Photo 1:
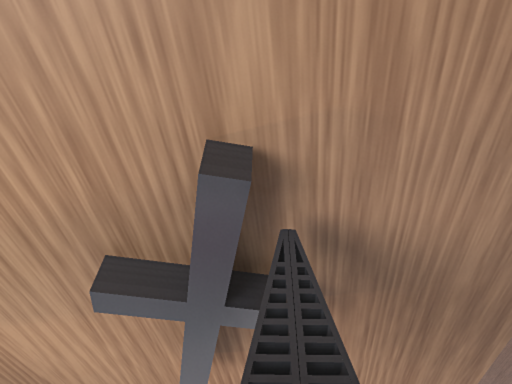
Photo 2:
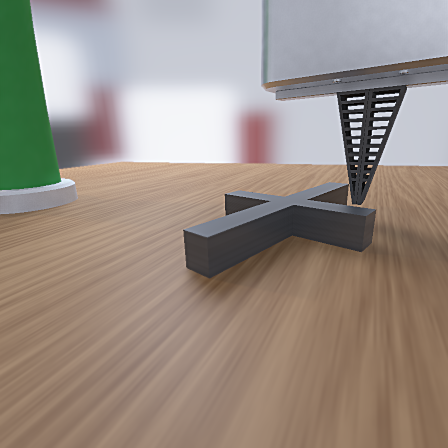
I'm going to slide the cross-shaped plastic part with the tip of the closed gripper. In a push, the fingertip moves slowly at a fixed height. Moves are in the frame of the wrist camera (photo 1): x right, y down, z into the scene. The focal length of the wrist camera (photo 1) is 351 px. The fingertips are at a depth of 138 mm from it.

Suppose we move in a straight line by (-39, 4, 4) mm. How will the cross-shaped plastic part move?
It slides, and turns counterclockwise by about 15° (seen from above).

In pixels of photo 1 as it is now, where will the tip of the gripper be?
(190, 252)
